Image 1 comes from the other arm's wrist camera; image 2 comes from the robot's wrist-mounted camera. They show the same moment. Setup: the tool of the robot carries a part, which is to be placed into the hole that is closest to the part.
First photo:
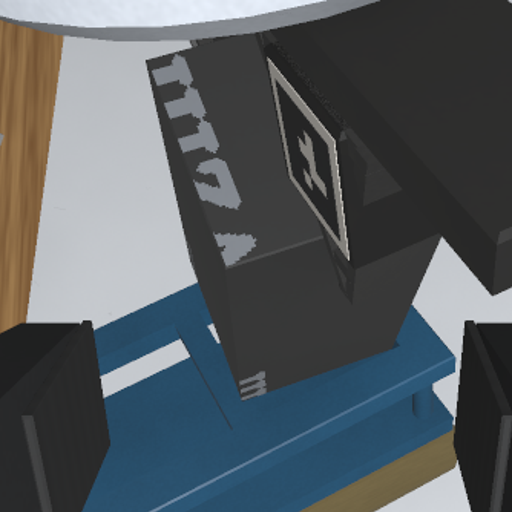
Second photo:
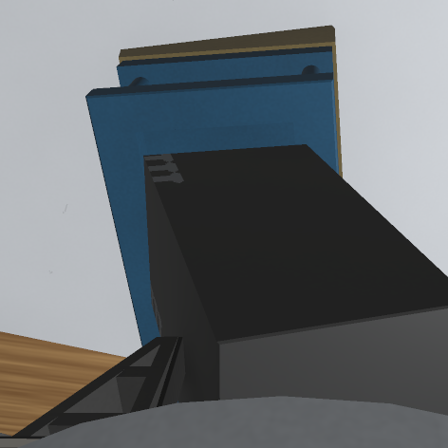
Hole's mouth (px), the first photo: (296, 328)
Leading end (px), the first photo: (289, 305)
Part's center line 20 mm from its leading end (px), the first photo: (292, 266)
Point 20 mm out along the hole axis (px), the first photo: (282, 269)
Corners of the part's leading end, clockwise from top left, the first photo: (190, 261), (334, 215), (391, 349), (242, 401)
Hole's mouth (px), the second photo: (223, 199)
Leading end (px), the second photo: (227, 224)
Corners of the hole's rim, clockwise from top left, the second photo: (135, 132), (293, 122), (305, 261), (161, 267)
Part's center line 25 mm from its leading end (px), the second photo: (258, 279)
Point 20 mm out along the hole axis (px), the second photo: (210, 241)
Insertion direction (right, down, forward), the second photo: [0.04, -0.46, 0.89]
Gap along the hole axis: 11.0 mm
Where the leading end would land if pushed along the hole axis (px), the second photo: (233, 202)
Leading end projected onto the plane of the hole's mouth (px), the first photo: (296, 335)

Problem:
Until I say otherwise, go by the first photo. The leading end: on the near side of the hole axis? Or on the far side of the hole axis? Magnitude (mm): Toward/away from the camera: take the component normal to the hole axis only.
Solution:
2.4 mm to the near side

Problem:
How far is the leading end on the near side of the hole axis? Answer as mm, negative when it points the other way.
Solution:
2.4

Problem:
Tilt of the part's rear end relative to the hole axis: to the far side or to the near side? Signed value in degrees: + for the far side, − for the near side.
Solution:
-20

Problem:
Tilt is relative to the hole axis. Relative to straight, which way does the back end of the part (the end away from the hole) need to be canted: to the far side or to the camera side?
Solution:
Far side

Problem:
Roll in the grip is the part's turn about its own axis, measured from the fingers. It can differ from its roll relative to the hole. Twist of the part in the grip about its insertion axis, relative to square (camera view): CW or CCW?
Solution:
CW

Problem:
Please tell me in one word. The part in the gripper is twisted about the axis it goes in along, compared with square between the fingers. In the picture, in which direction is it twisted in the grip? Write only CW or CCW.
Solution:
CW

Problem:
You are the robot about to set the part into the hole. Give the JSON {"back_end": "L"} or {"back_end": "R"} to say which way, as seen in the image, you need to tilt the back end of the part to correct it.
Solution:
{"back_end": "L"}

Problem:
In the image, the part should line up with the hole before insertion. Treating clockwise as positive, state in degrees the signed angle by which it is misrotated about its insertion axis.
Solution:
+7°
